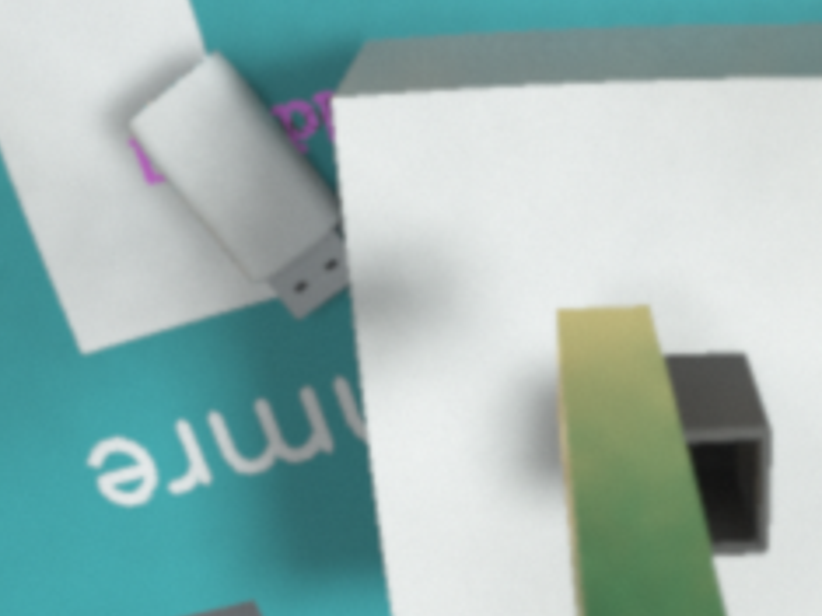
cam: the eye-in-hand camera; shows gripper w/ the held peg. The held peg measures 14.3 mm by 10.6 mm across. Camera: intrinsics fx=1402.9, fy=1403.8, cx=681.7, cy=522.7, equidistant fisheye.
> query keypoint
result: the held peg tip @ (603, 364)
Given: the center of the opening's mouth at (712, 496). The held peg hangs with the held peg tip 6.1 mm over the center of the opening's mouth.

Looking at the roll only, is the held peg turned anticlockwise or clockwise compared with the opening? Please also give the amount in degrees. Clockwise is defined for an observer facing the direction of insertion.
1.1 degrees clockwise

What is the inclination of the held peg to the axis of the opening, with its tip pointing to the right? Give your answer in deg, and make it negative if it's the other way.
-1.1

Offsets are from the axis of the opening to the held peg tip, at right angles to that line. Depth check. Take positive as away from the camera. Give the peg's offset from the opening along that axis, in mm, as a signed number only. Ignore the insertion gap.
-23.3

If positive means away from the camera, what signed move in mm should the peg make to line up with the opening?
+23.3 mm

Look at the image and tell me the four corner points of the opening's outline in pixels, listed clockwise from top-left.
(667, 445), (758, 441), (755, 544), (668, 548)

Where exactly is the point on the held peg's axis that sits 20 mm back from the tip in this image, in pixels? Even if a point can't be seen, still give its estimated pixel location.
(616, 445)

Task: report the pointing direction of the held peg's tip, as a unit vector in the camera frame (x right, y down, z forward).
[-0.11, -0.51, 0.85]

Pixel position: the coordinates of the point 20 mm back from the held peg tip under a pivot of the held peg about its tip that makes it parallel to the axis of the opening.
(612, 446)

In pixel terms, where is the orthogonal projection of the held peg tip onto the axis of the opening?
(718, 521)

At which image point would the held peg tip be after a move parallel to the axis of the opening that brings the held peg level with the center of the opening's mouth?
(601, 343)
